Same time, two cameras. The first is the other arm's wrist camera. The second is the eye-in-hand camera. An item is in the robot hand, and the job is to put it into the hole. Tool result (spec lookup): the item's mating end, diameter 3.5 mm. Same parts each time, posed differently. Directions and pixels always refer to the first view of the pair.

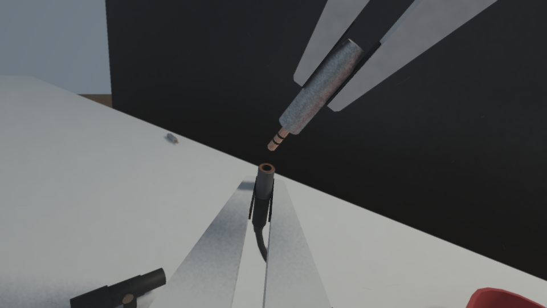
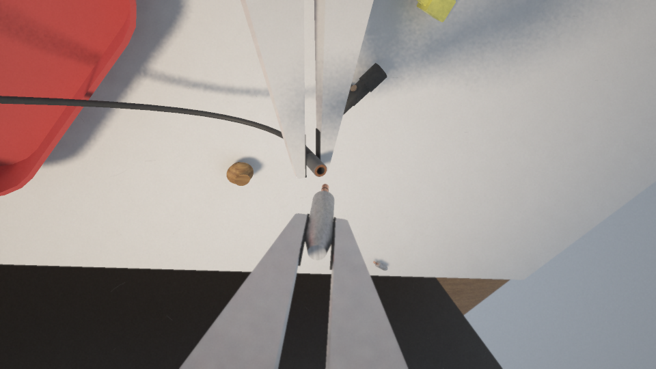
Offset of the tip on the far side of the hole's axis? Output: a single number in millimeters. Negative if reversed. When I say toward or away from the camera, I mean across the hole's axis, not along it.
5.6
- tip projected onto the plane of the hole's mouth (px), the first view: (268, 160)
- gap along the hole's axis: 6.4 mm

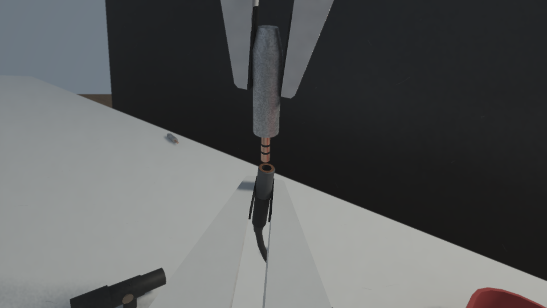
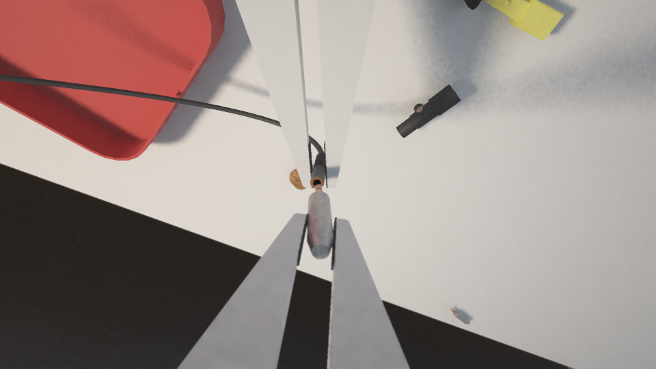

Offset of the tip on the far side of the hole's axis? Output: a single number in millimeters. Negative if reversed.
0.9
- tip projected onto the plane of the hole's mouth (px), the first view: (264, 166)
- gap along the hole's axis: 3.0 mm
